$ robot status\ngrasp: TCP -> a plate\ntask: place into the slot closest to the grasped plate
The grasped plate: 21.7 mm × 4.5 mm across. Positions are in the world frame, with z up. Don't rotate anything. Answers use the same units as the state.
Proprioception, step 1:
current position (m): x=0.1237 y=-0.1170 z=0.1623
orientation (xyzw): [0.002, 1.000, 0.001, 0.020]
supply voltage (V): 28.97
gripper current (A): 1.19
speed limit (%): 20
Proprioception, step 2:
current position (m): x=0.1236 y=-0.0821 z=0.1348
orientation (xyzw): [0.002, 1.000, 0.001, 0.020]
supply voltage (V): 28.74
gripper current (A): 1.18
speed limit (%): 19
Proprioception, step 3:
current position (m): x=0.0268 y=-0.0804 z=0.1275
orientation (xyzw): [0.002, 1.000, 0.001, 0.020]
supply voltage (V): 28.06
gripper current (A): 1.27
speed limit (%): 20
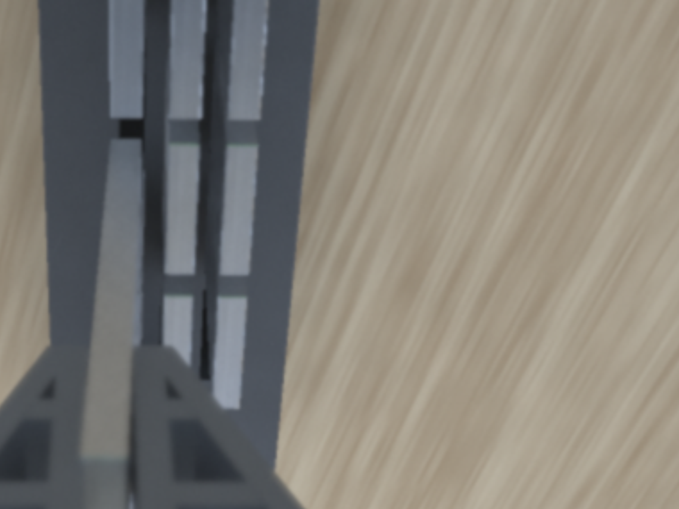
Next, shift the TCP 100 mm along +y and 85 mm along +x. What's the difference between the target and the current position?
x=0.0850 y=0.1000 z=0.0000
